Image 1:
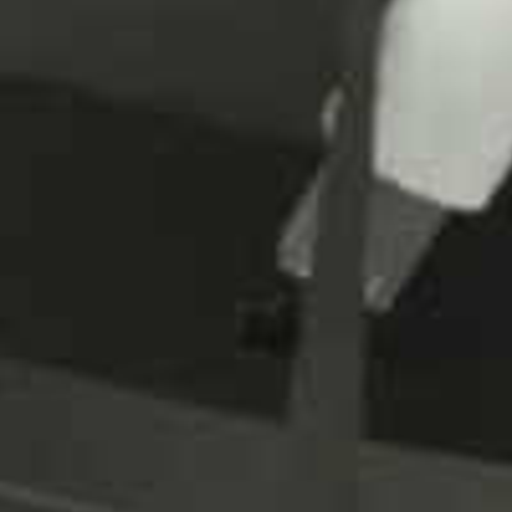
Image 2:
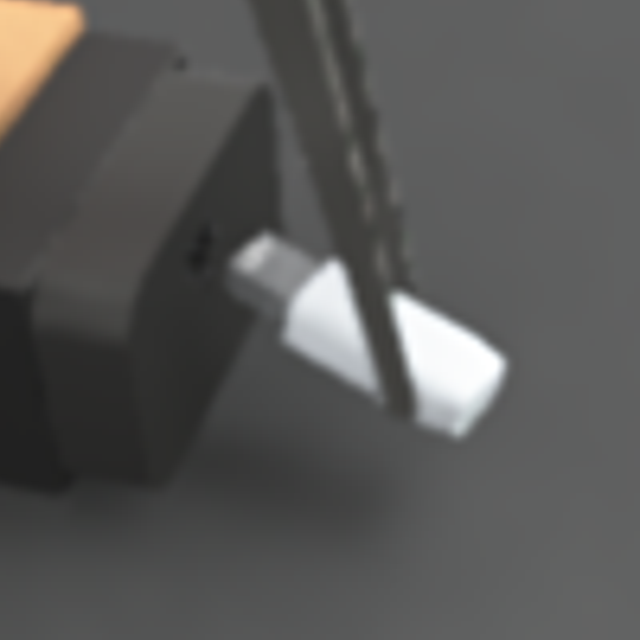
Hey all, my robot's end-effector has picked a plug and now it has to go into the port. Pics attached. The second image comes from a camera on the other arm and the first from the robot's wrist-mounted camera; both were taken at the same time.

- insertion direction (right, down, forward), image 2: [-0.95, -0.20, 0.24]
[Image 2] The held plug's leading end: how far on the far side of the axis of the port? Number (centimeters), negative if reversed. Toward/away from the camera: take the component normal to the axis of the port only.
-0.09
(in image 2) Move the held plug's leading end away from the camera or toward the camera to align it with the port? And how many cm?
away, 0.09 cm
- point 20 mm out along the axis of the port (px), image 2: (301, 266)
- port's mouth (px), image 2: (201, 249)
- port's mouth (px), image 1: (298, 339)
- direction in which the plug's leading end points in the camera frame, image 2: [-0.82, -0.52, 0.23]
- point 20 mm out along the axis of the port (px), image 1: (341, 196)
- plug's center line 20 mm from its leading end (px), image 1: (425, 123)
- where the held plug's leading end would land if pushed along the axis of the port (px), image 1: (310, 341)
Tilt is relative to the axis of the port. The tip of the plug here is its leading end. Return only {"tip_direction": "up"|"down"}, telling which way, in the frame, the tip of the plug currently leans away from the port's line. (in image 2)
{"tip_direction": "up"}
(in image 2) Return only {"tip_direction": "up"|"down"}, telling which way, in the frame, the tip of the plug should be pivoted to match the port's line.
{"tip_direction": "down"}
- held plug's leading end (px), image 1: (329, 278)
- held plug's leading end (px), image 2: (244, 261)
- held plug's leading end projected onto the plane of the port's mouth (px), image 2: (198, 253)
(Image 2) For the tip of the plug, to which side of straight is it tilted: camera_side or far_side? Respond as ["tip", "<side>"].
["tip", "far_side"]
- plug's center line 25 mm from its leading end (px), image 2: (355, 326)
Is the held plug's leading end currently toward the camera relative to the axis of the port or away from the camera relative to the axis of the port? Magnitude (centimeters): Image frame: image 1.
away, 0.02 cm
